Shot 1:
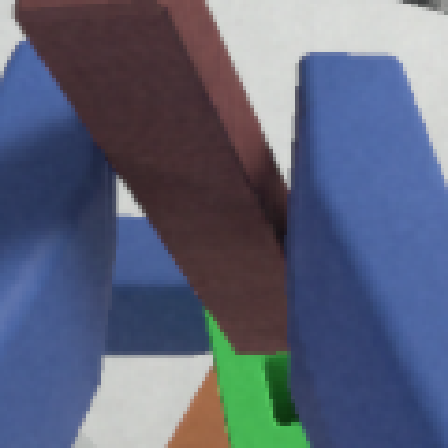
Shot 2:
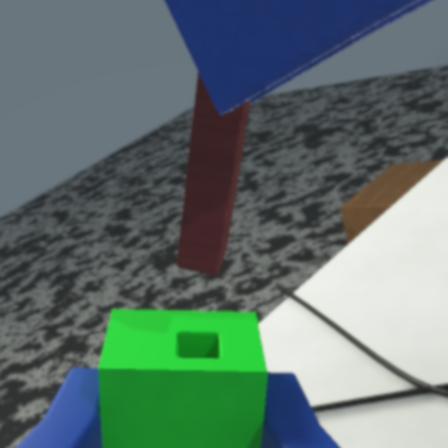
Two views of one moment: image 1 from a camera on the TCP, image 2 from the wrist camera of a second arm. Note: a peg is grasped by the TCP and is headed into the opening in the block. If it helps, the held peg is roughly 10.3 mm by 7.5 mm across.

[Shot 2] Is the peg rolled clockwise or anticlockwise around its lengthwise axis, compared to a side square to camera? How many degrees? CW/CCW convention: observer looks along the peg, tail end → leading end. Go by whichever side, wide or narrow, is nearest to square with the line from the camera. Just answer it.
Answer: 8 degrees clockwise
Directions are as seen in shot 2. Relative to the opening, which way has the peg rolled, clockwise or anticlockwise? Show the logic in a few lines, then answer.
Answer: Across its leading end, its midline runs from (185, 257) to (218, 264)
Matched to the opening, that would run from (184, 258) to (219, 262)
So it's rolled about 12° clockwise
=> clockwise
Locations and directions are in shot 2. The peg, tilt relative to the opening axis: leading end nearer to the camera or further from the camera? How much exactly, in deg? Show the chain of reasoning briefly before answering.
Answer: If it were straight, the peg would be seen about 70° from end-on
It's seen about 62° from end-on
Its tail end leans 70 - 62 = 8° nearer to the camera, so its leading end points further from the camera
=> 8 degrees further
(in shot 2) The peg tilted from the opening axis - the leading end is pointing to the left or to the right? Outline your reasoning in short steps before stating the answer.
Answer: Leading end at (201, 260)
20 mm back along its center line: (216, 150)
If it were straight, that would be at (205, 144)
The difference has a component of 11.2 px to the right
At about 6.09 px/mm, that's 11.2 / 6.09 = 1.8 mm
Its tail end leans asin(1.8 / 20) = 5° that way, so its leading end points to the left
=> left
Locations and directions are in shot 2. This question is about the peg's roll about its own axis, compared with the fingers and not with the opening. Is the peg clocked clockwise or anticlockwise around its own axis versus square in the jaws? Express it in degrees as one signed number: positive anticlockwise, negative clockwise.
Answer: 1
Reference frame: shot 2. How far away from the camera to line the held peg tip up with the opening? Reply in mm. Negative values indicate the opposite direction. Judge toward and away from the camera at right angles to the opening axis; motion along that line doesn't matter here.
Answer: 3.1
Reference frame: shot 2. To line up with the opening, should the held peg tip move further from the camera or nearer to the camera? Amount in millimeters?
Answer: 3.1 mm further
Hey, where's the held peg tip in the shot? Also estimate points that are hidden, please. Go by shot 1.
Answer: (284, 320)
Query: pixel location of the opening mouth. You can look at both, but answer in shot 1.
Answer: (316, 383)
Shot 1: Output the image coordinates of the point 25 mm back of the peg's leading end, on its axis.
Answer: (239, 238)
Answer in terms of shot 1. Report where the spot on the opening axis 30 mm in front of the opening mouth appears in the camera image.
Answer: (310, 267)
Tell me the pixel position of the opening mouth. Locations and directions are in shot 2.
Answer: (199, 344)
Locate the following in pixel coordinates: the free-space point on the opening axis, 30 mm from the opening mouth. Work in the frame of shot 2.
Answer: (204, 191)
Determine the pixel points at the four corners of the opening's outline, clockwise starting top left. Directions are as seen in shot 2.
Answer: (178, 331), (218, 332), (220, 357), (177, 356)
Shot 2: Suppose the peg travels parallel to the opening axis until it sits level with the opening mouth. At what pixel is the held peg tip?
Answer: (198, 351)
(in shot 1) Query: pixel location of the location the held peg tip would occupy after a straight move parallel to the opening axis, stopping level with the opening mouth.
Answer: (289, 387)
